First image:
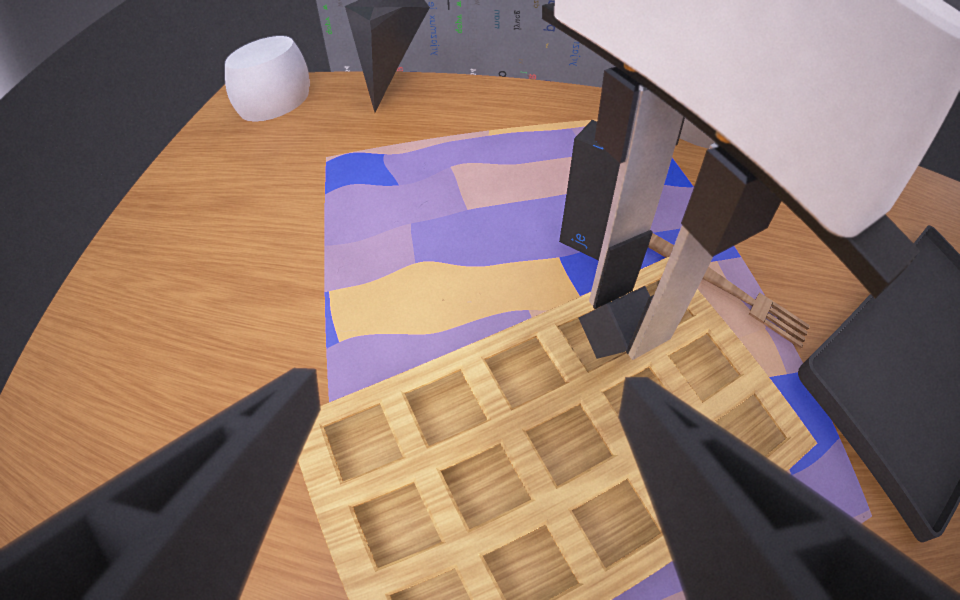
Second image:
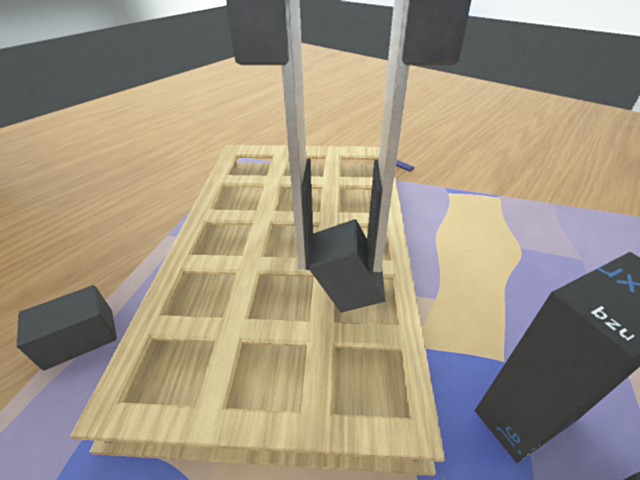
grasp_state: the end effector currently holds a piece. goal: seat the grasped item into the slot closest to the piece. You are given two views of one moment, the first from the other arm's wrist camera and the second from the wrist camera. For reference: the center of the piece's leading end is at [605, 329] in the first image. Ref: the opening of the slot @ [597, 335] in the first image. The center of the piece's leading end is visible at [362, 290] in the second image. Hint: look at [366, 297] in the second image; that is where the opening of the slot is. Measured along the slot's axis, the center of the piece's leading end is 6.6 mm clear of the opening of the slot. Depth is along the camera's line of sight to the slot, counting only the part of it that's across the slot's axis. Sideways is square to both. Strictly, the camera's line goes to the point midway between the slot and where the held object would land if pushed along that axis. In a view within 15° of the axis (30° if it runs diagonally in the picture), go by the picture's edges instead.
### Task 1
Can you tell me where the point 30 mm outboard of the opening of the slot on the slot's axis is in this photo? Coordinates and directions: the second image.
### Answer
[371, 250]

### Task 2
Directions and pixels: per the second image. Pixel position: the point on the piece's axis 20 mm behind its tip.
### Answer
[344, 261]

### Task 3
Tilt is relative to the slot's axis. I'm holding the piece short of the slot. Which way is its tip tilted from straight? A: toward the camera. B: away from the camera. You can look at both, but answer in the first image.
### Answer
B

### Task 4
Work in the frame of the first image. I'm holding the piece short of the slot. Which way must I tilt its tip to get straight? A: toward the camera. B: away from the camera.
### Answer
A

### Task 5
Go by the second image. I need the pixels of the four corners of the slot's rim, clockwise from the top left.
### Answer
[337, 274], [393, 275], [399, 323], [336, 320]

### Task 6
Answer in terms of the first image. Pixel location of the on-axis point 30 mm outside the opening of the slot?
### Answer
[610, 297]

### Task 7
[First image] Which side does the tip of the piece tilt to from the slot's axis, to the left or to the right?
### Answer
left

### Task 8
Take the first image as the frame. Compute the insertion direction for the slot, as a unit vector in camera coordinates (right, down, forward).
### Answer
[0.02, 0.60, 0.80]

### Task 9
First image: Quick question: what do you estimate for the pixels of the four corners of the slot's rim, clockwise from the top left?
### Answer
[557, 324], [604, 303], [636, 345], [588, 369]

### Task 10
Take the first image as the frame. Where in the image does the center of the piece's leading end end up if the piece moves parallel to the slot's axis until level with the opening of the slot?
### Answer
[602, 337]

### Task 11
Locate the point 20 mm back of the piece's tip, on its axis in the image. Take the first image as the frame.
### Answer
[624, 322]

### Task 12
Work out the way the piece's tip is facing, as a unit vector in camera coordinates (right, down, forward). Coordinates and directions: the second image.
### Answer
[0.45, 0.68, 0.57]

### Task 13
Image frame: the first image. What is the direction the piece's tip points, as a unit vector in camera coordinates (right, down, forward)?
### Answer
[-0.16, 0.22, 0.96]

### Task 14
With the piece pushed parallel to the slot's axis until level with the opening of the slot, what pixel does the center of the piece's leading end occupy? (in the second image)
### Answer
[361, 299]

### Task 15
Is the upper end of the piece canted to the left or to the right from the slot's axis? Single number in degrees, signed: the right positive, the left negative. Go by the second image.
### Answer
-26

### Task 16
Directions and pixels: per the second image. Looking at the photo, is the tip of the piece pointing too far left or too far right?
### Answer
It's pointing too far right.
